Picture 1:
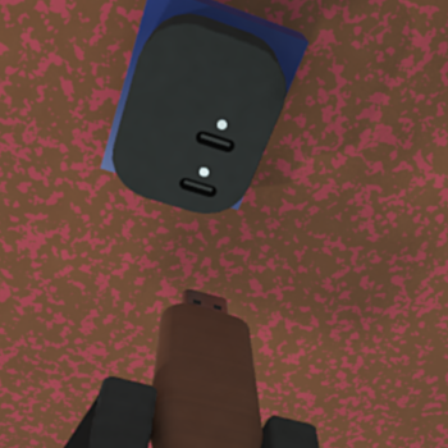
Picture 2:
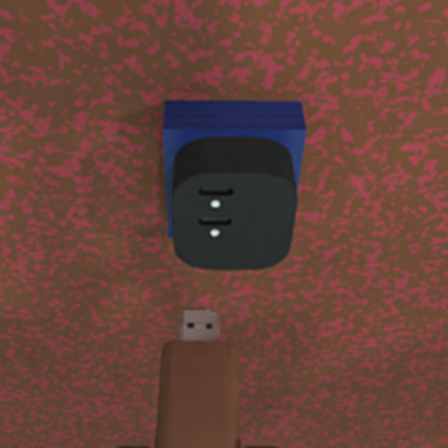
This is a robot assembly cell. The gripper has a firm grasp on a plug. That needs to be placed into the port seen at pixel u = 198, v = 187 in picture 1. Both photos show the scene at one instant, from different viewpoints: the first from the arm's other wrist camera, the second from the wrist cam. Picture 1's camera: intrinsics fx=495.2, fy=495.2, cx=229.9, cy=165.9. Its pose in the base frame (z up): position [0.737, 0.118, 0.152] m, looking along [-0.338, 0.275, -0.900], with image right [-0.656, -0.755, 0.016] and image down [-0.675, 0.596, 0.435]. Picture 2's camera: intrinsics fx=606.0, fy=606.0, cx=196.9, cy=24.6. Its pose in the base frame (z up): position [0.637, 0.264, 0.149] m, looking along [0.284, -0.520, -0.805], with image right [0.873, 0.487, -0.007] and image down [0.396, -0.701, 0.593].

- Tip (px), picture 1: (204, 298)
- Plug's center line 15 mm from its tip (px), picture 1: (205, 362)
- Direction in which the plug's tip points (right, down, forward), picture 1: [-0.05, -0.38, 0.92]
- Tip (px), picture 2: (200, 311)
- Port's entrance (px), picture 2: (215, 191)
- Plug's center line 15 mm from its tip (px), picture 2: (198, 393)
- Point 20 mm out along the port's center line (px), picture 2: (217, 264)
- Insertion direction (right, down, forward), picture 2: [0.01, -0.59, 0.81]
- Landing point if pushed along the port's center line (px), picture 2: (200, 183)
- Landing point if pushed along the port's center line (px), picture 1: (209, 204)
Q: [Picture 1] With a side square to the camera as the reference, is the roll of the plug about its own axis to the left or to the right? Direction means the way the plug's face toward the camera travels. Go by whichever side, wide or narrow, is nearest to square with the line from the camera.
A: Right
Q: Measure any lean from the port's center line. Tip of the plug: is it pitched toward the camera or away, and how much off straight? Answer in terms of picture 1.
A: Away, 3°
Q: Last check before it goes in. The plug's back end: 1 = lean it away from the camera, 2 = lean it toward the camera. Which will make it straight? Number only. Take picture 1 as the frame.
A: 1
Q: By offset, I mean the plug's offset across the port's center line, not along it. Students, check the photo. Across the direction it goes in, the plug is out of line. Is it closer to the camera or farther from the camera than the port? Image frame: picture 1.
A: Farther
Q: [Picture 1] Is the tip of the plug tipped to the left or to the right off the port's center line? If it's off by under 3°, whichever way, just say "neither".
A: neither
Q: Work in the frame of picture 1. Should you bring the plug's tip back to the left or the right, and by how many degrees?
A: The right, 2°
